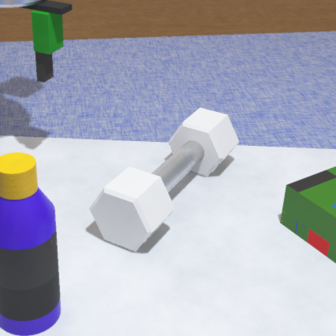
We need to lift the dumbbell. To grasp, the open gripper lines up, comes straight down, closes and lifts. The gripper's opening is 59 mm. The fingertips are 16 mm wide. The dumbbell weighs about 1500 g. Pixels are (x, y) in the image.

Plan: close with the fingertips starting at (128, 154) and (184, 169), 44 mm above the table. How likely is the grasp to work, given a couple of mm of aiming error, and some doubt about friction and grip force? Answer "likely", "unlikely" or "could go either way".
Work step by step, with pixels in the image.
Way in: clear.
Between the pads: nothing. They close 4 mm short of it.
Answer: unlikely
